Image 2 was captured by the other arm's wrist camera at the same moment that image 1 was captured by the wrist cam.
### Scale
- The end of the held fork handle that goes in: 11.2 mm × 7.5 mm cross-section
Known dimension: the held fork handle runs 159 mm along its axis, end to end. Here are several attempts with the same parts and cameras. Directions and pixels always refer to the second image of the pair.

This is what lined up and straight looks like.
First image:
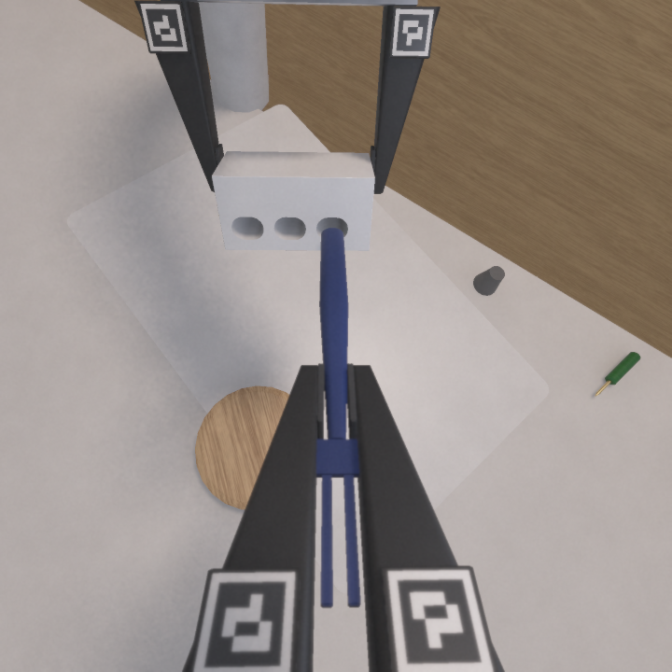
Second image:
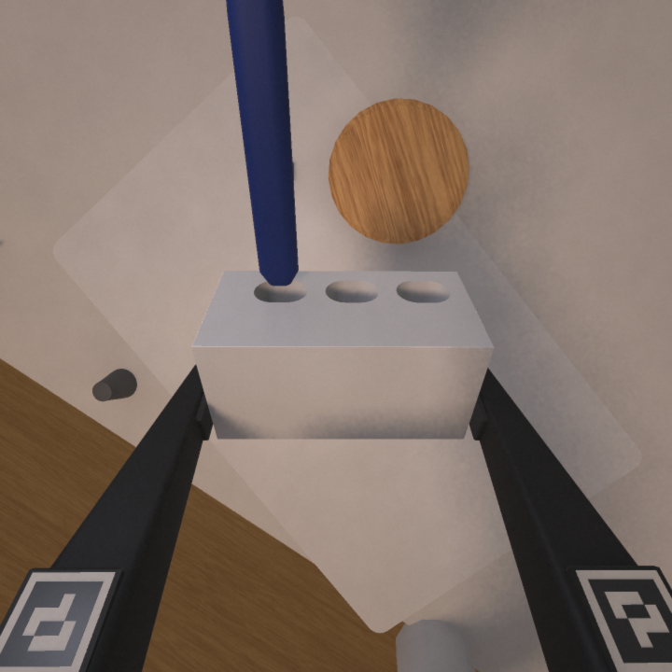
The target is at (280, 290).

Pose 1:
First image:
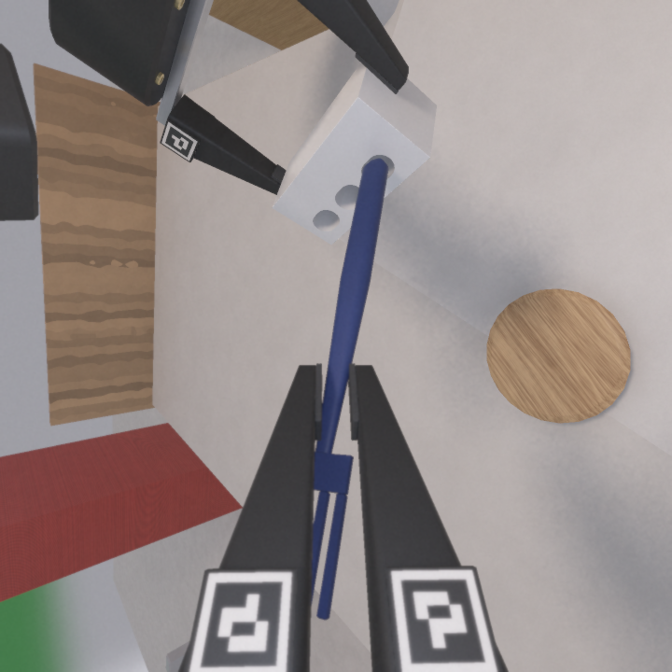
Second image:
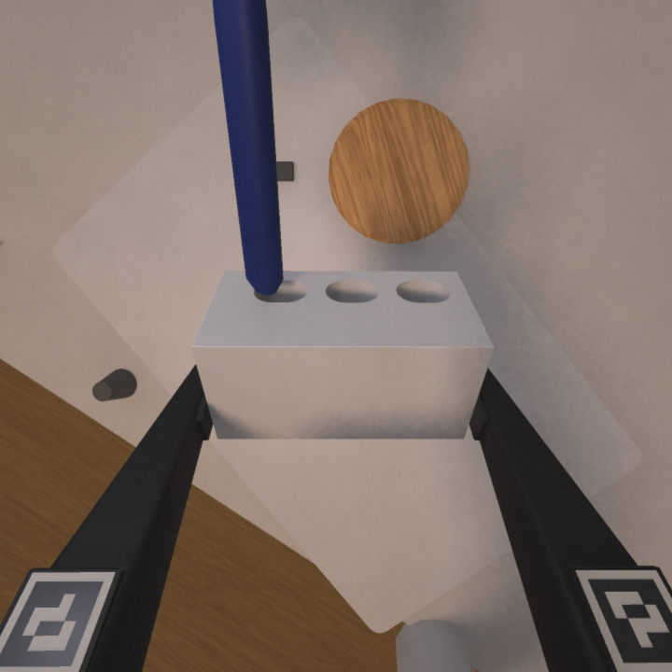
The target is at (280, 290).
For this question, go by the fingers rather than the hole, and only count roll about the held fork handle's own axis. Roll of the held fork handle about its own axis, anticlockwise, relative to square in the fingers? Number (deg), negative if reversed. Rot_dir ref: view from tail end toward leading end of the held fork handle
28

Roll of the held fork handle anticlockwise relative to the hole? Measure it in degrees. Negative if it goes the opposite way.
-30

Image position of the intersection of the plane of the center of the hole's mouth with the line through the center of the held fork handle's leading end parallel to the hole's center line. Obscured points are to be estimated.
(266, 296)

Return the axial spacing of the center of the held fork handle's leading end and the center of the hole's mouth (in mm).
2.3 mm

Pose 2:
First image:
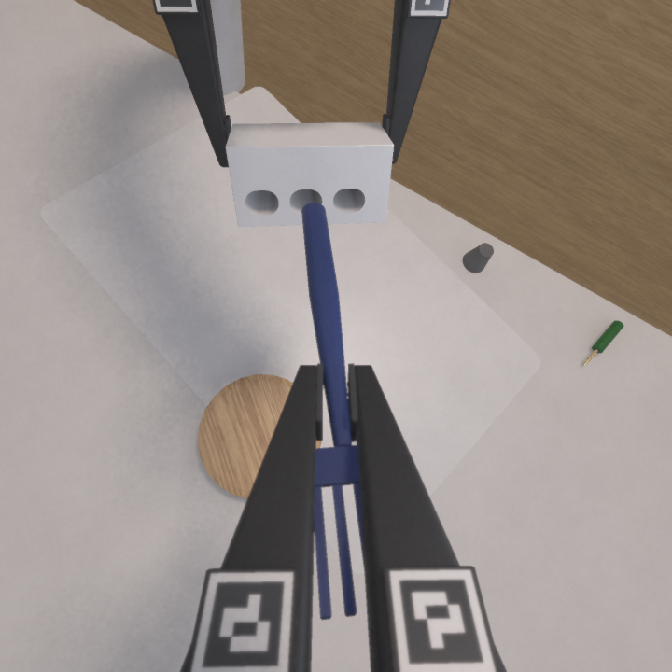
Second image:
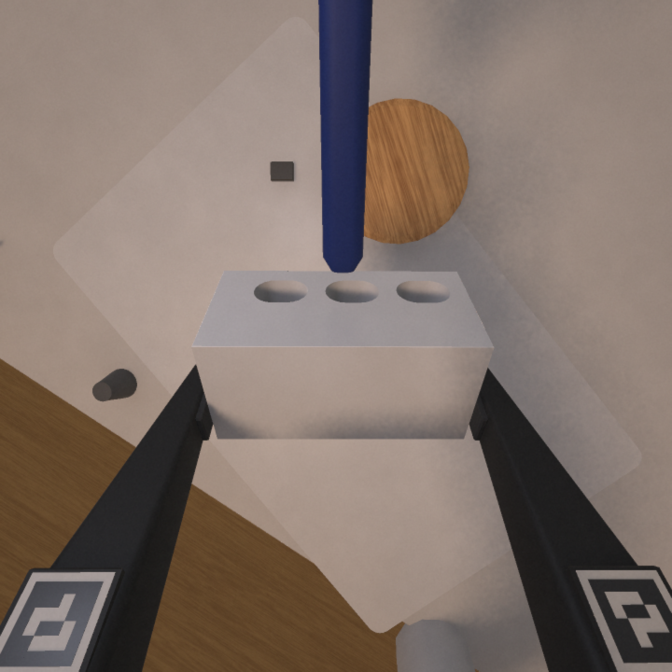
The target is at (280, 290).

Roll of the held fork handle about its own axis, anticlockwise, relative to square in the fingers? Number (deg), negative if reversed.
-1

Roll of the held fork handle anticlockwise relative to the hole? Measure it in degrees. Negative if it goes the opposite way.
0

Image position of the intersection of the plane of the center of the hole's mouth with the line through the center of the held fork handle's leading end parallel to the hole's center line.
(342, 292)

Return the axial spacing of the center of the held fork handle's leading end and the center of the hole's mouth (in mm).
7.7 mm

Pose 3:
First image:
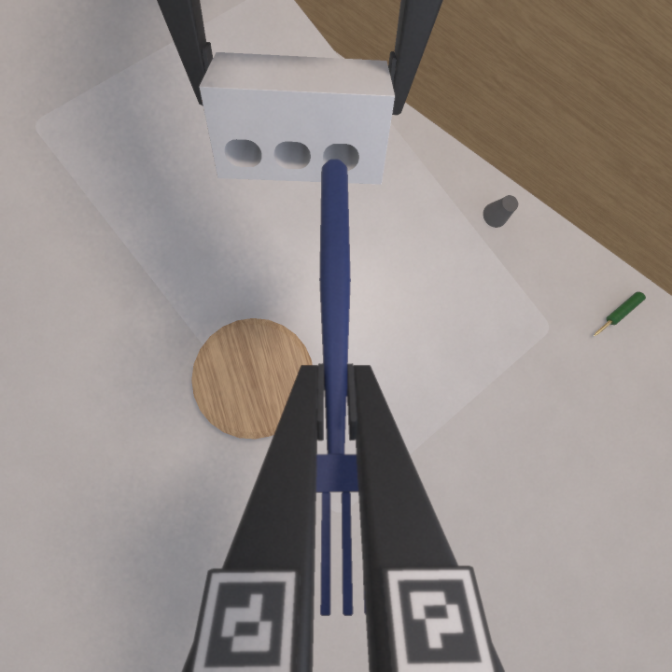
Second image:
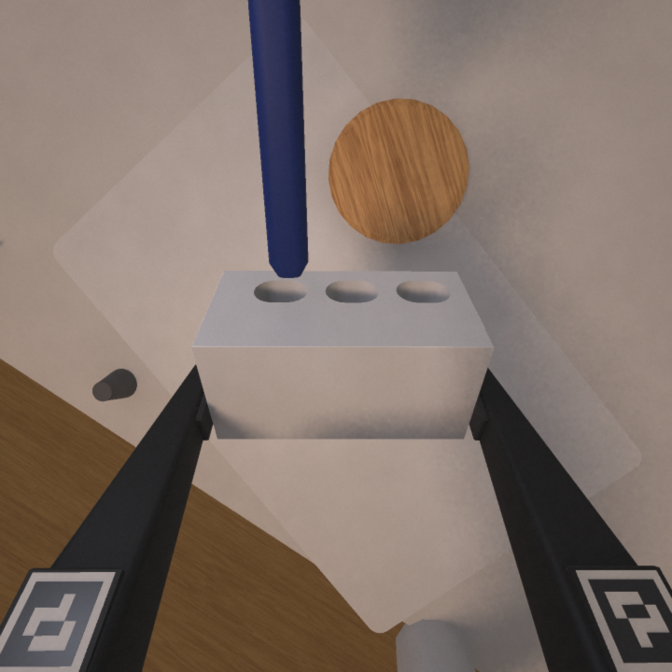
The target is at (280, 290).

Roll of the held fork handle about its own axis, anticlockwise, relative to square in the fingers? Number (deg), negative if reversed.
0

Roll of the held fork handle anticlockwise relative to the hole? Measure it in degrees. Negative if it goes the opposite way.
2

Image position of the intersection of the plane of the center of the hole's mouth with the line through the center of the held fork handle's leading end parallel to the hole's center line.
(290, 291)

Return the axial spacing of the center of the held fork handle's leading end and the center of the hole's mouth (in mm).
5.4 mm
